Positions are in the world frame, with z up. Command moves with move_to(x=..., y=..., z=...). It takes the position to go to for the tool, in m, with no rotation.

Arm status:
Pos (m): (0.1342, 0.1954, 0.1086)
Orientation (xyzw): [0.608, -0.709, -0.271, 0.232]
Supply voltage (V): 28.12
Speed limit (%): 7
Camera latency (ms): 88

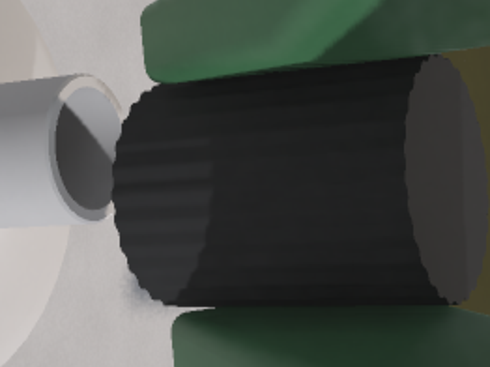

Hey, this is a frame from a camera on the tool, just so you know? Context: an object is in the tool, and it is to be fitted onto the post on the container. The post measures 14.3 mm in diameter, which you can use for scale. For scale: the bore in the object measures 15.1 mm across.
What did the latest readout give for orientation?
[0.608, -0.709, -0.271, 0.232]
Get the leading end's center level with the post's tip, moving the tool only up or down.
move_to(x=0.1342, y=0.1954, z=0.0998)
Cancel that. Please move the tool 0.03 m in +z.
move_to(x=0.1342, y=0.1954, z=0.1386)
